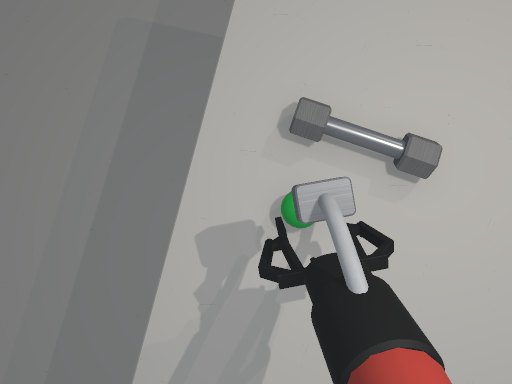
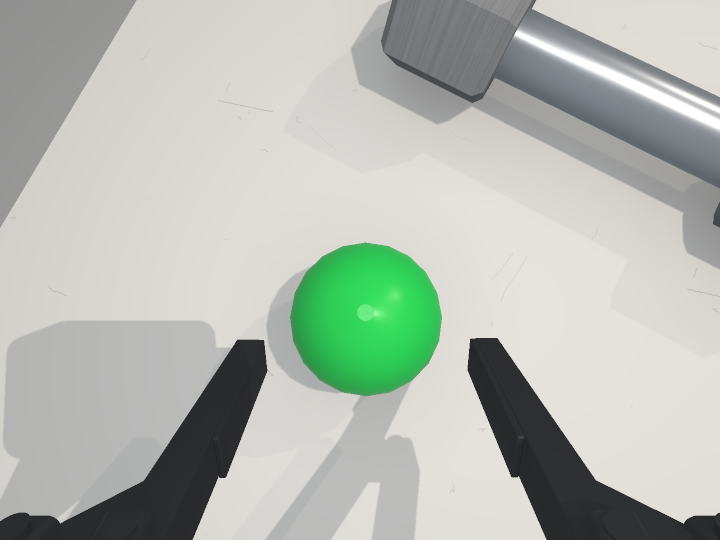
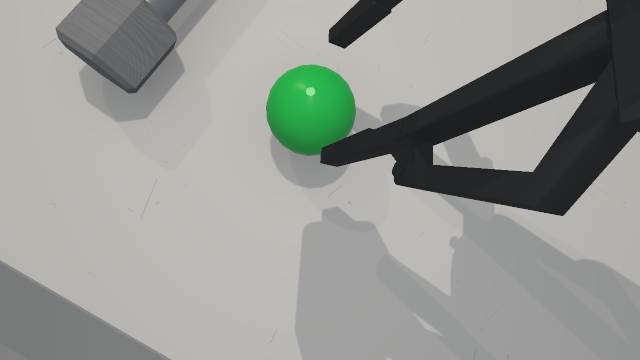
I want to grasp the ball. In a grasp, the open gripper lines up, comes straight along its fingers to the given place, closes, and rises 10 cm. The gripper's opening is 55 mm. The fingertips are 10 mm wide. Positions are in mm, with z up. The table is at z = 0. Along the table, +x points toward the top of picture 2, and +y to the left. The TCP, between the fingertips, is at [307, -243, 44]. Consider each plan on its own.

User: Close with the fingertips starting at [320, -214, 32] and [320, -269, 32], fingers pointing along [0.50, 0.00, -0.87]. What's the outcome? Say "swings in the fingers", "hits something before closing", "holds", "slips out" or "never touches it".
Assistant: holds

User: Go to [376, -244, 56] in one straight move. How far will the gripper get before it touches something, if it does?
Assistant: All the way

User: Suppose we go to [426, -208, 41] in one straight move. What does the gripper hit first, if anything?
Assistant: Nothing

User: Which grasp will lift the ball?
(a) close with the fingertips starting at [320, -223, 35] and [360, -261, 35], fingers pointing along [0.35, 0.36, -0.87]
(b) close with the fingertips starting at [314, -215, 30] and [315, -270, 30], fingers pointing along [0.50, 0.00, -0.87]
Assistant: (b)

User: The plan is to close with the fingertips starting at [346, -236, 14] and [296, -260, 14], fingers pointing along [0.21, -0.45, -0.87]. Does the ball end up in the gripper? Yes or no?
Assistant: Yes
